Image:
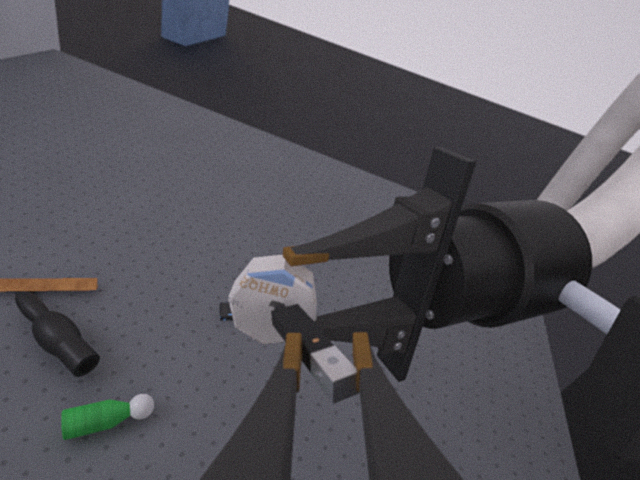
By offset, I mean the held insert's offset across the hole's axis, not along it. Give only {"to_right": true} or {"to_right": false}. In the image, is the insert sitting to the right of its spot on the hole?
{"to_right": true}
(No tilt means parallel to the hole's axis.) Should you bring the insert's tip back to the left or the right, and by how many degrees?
The right, 27°
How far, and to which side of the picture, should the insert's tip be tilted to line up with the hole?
27° to the right
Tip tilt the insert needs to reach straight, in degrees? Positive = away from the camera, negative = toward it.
-7°
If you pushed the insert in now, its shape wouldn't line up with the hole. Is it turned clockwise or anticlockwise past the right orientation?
It's turned anticlockwise past it.
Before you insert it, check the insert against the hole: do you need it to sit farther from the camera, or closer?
Farther
